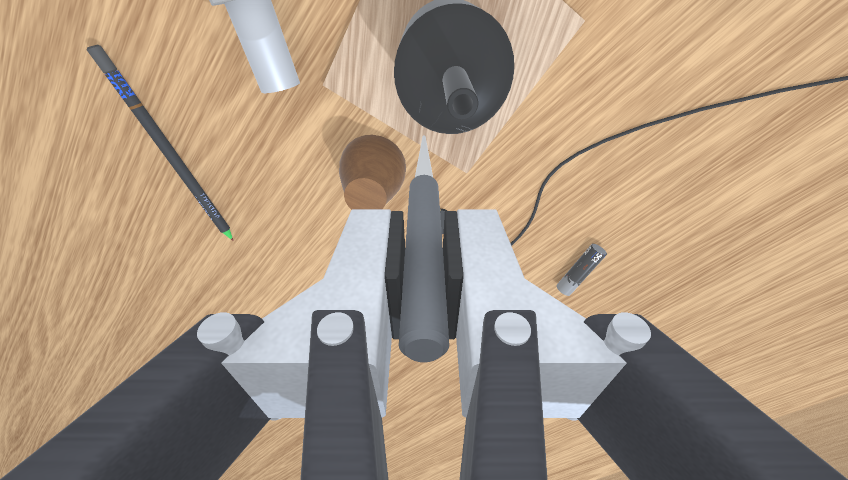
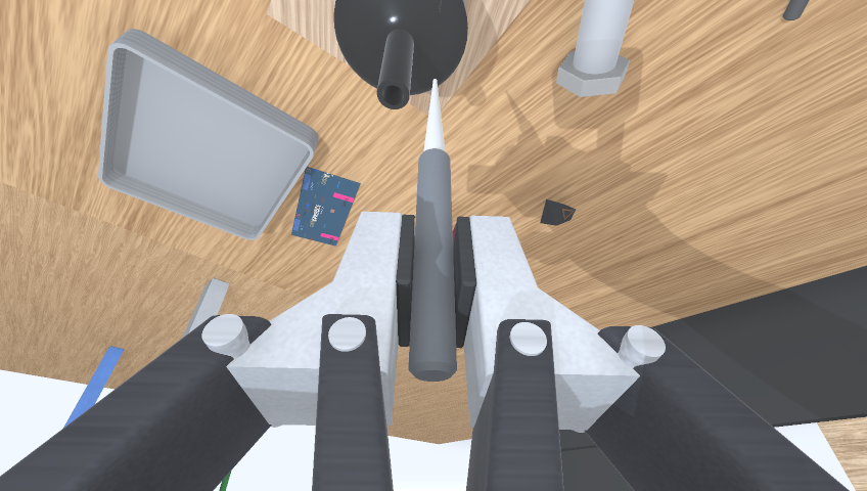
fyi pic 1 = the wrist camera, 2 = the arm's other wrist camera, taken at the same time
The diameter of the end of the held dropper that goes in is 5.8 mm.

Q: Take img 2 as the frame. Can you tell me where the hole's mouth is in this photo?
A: (393, 95)
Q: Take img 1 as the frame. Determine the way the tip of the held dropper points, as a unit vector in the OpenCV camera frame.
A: [0.00, -0.60, 0.80]
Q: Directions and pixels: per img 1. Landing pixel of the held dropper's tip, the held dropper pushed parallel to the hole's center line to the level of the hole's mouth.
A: (423, 130)
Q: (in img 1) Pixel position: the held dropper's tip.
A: (423, 137)
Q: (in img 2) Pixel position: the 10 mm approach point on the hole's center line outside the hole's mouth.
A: (390, 112)
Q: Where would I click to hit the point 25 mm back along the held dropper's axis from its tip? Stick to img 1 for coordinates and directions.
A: (423, 167)
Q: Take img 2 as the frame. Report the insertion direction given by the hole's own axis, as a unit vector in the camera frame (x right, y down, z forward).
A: [0.01, -0.80, 0.60]
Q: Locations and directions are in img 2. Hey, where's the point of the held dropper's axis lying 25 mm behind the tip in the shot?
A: (434, 129)
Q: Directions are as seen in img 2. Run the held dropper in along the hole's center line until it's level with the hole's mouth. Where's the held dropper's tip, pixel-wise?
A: (435, 70)
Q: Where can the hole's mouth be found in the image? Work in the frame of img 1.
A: (462, 104)
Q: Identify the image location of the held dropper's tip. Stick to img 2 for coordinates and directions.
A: (435, 80)
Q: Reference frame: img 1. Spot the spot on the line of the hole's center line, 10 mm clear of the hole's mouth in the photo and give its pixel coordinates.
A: (465, 113)
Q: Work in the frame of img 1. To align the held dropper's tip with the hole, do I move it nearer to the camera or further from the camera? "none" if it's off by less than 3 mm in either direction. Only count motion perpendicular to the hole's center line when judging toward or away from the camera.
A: nearer
